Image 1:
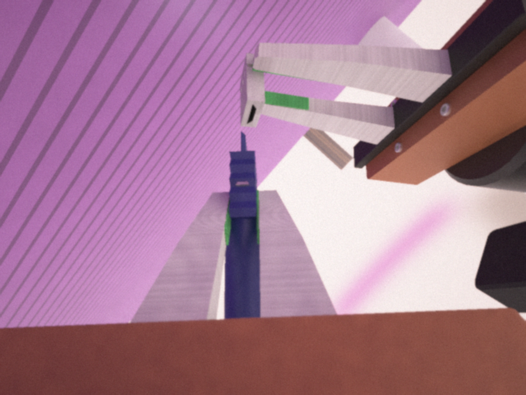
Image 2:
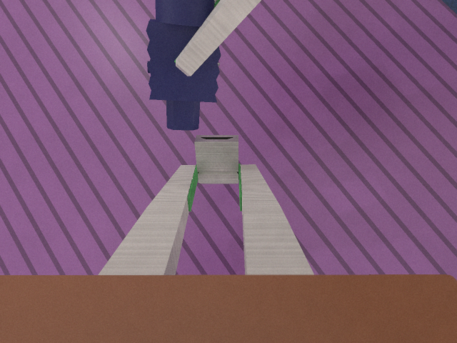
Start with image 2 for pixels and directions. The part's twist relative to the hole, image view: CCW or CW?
CCW

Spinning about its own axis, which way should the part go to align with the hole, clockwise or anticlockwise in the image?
It should go clockwise.

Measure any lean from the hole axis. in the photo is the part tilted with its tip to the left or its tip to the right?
left

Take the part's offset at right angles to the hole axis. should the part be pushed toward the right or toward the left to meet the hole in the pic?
toward the right

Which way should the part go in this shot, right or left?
It should go right.

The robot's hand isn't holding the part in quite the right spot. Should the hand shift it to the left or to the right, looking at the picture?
It should shift it to the right.

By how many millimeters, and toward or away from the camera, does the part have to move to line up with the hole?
3.6 mm toward the camera.
